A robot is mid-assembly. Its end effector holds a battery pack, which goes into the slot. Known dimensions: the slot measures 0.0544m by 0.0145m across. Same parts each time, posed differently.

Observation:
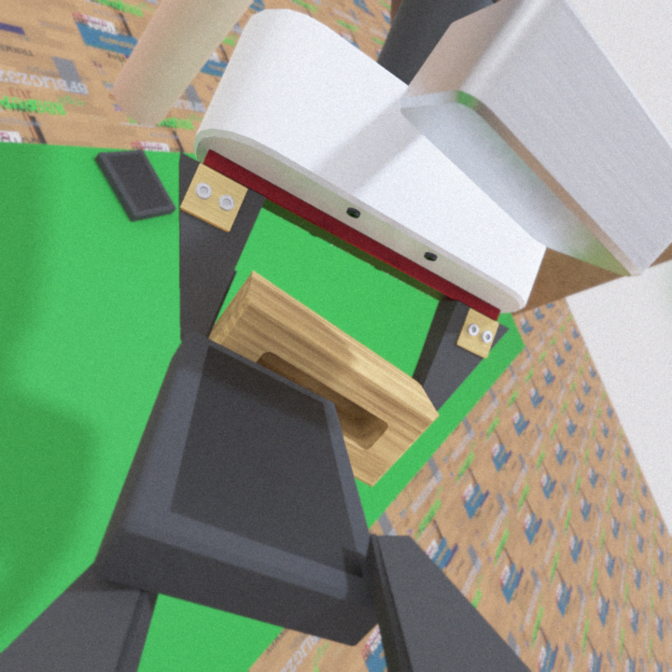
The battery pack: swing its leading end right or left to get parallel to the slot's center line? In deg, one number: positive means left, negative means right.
-2
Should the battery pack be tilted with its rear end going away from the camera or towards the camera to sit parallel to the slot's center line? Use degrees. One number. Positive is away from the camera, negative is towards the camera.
-1
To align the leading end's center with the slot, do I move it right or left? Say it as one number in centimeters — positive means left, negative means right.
-2.0
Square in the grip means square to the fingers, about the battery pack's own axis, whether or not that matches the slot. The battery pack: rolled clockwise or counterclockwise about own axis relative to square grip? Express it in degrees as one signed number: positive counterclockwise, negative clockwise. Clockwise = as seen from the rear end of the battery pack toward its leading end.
-29
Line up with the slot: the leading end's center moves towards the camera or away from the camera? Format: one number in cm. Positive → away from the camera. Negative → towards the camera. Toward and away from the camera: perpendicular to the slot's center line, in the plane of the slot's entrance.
1.4

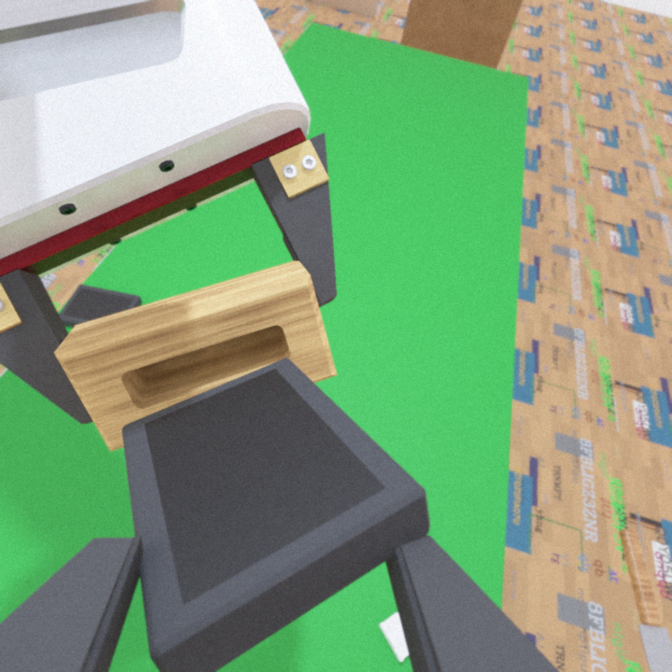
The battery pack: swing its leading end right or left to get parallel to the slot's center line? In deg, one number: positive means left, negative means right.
-13
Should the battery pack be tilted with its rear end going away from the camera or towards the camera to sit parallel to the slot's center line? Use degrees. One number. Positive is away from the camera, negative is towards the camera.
3
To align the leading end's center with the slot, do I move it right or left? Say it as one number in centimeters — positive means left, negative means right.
0.2
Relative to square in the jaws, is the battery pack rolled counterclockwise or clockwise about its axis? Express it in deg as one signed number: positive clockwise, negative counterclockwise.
-19
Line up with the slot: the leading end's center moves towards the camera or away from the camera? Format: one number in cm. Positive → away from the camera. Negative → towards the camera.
-0.5

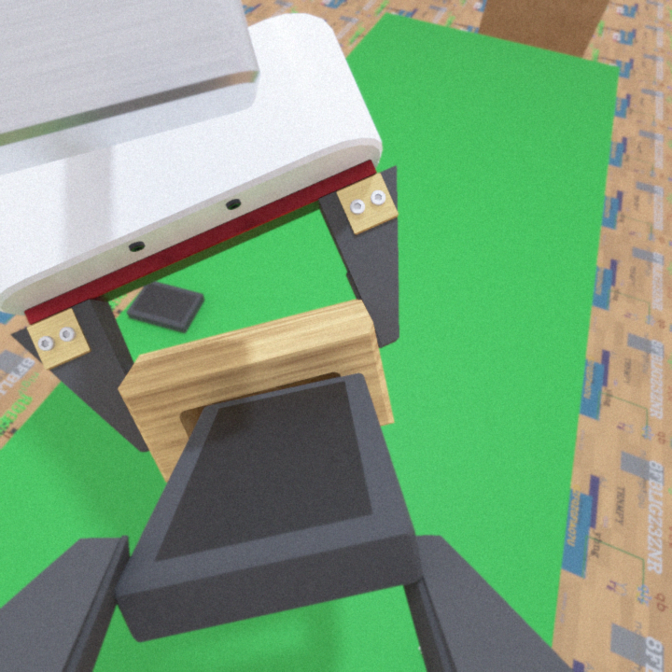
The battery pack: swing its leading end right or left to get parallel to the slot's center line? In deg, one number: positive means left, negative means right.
3
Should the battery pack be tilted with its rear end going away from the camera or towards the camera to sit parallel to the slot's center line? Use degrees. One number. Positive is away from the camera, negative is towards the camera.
7
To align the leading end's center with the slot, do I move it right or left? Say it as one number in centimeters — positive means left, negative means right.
0.7
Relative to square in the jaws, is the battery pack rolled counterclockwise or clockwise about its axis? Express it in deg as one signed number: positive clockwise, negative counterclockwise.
-18
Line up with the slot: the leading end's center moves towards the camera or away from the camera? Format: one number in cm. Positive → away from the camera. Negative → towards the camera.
0.3

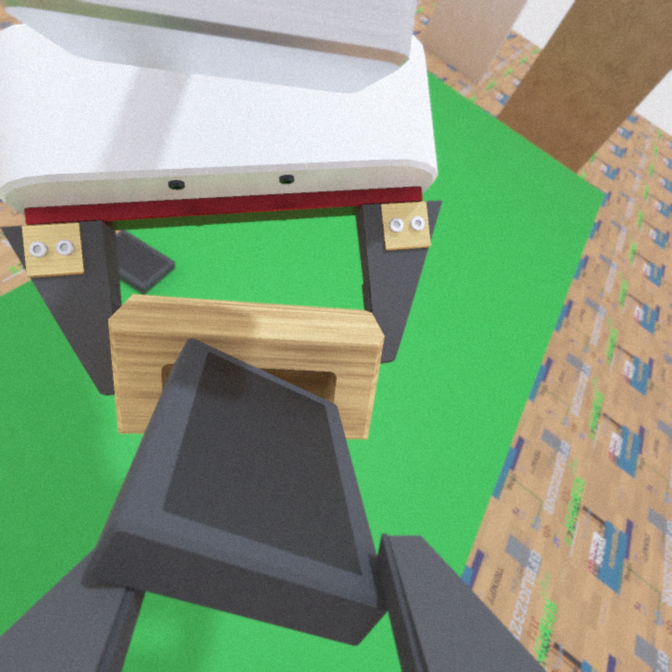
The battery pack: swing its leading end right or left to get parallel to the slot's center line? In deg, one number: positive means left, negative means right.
-2
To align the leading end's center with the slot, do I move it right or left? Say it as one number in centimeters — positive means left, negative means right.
0.3
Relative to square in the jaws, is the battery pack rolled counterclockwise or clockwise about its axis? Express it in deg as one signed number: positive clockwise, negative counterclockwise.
26
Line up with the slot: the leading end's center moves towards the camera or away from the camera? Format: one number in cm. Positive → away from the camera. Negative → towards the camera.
0.1

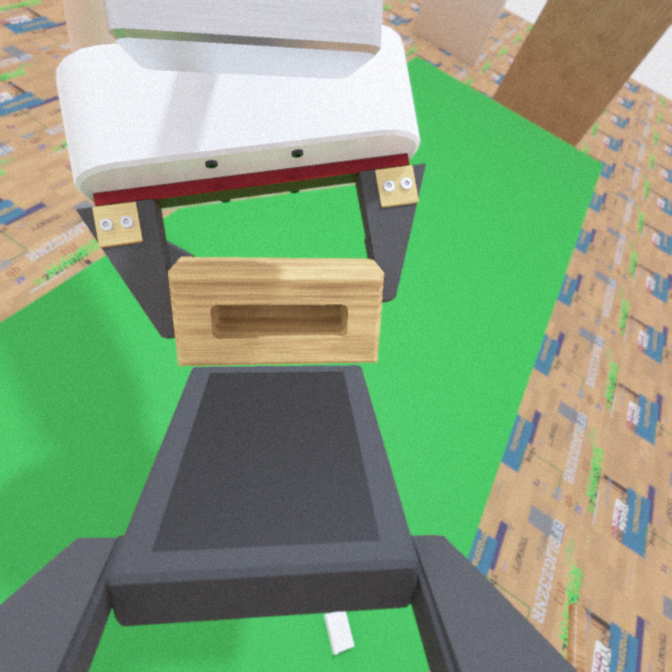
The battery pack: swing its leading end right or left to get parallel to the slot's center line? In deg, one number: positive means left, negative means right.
1
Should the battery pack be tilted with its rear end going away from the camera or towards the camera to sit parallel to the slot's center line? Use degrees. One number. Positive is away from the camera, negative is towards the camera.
-2
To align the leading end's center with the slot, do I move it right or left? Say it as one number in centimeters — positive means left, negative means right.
-0.1
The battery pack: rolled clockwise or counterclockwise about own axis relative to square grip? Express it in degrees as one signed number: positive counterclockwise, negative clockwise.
4
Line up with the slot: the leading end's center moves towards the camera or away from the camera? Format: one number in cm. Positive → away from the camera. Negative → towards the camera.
-0.4
